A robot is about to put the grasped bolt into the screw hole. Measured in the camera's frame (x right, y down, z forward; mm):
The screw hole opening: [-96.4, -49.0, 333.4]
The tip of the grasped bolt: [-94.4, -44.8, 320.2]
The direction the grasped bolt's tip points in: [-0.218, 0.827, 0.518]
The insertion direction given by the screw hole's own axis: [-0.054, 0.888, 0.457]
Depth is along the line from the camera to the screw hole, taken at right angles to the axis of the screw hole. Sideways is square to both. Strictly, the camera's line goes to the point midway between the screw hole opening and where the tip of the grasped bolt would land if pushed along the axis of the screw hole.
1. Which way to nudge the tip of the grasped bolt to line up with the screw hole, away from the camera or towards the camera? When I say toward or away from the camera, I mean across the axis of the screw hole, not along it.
Away

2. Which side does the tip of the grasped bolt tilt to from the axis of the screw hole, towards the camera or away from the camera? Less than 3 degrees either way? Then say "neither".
Away

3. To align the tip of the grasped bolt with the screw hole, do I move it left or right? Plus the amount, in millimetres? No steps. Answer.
2 mm right

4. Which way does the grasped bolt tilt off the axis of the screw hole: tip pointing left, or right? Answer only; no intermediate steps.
Left
